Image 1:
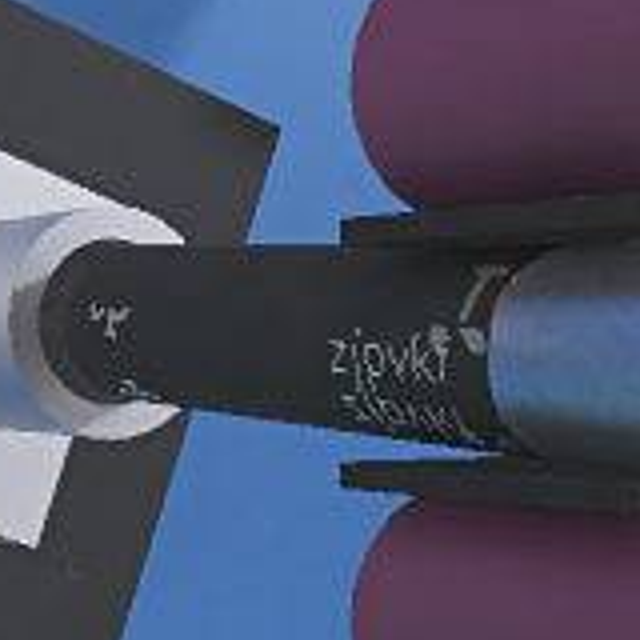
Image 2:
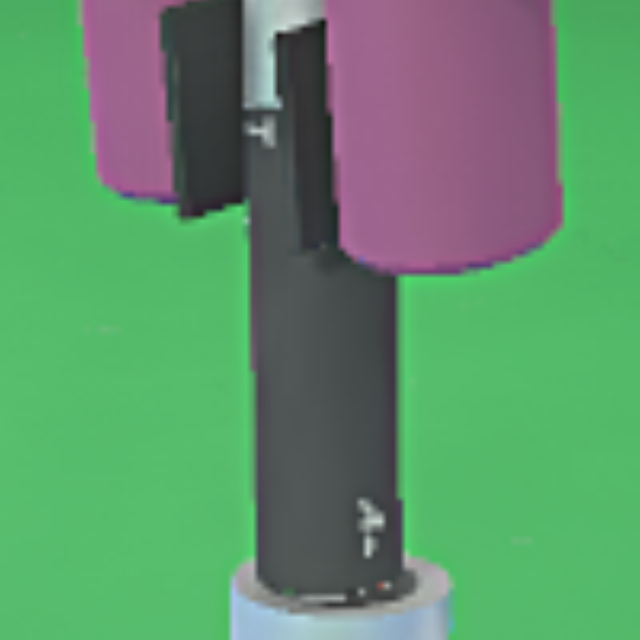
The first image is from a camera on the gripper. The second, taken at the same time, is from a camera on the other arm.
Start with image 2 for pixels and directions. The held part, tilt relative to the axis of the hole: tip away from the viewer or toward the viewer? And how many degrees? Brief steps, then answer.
Tip at (329, 578)
30 mm back along its center line: (321, 168)
If it were straight, that would be at (339, 171)
The difference has a component of 4.3 px away from the viewer
At about 3.21 px/mm, that's 4.3 / 3.21 = 1.3 mm
Its rear end leans asin(1.3 / 30) = 2° that way, so its tip points toward the viewer
=> toward, 2°

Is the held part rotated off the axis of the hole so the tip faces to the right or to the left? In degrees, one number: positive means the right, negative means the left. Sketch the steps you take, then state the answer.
Tip at (329, 578)
30 mm back along its center line: (321, 168)
If it were straight, that would be at (339, 171)
The difference has a component of 18.2 px to the left
At about 14.51 px/mm, that's 18.2 / 14.51 = 1.3 mm
Its rear end leans asin(1.3 / 30) = 2° that way, so its tip points to the right
=> 2
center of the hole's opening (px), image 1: (112, 322)
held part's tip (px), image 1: (131, 322)
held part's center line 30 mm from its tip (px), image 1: (491, 347)
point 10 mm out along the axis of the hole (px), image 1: (208, 319)
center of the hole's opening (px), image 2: (341, 580)
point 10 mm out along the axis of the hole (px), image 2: (344, 449)
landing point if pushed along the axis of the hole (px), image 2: (328, 584)
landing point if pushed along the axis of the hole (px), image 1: (127, 322)
